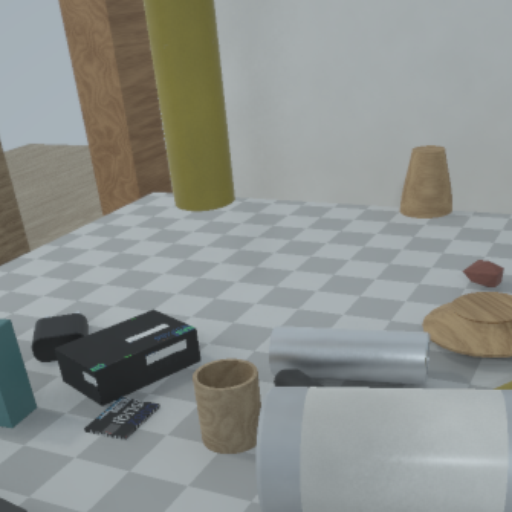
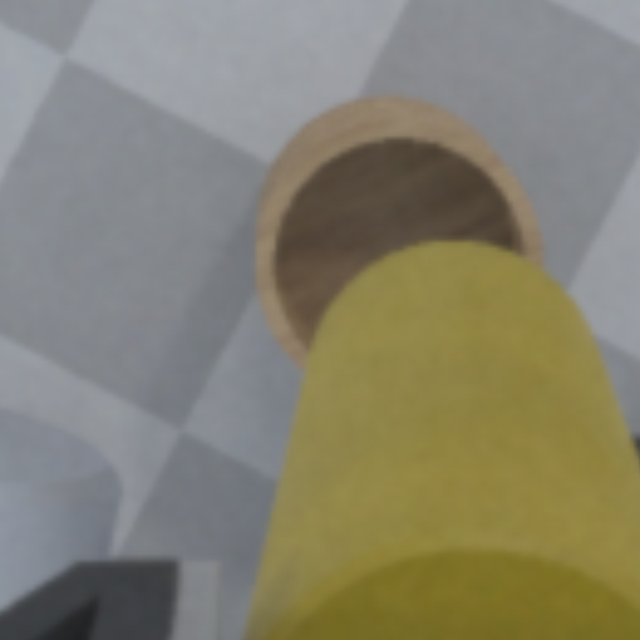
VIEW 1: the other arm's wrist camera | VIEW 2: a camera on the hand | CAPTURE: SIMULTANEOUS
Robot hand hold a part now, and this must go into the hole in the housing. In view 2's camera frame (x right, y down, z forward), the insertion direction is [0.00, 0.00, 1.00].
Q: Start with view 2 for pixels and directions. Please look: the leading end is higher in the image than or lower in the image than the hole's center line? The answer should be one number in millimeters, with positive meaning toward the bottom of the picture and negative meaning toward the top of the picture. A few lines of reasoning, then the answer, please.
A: Leading end at [454, 390], hole at [399, 264]
Gap along the axis ≈ 76.0 mm
Pushed straight in, it lands at [412, 271]
Its miss has a component of 7.1 px toward the bottom of the picture
Scale that way ≈ 9.85 px/mm
Offset = 7.1 / 9.85 = 0.7 mm
Final answer: 0.7
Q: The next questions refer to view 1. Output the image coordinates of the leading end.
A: [205, 201]
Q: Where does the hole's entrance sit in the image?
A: [225, 373]
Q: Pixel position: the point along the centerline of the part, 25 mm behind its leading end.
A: [196, 133]
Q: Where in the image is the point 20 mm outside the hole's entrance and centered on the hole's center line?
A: [220, 333]
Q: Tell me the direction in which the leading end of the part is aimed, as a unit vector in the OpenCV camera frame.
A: [0.06, 0.81, 0.59]
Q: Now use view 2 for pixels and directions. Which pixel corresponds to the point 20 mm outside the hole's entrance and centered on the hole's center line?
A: [407, 289]
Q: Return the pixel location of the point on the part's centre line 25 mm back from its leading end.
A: [457, 446]
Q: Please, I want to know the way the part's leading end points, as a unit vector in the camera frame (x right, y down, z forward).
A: [0.05, 0.00, 1.00]
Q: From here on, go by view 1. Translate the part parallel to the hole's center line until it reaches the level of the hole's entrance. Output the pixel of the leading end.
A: [226, 372]
